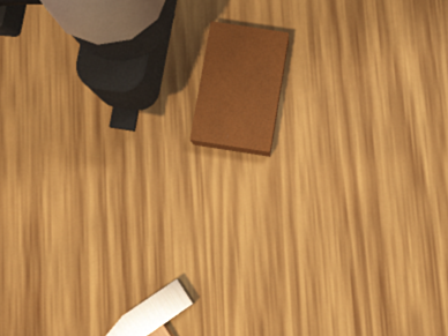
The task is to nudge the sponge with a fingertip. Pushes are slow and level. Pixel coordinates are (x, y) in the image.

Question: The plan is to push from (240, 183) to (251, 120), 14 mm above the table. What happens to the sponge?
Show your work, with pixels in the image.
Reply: In the image, it goes mostly up.
The center of mass is at (240, 89).
The push's line passes right of the center of mass.
Pushing up, right of the center of mass, turns it counterclockwise.
Answer: It slides, and turns counterclockwise by about 5° (seen from above).
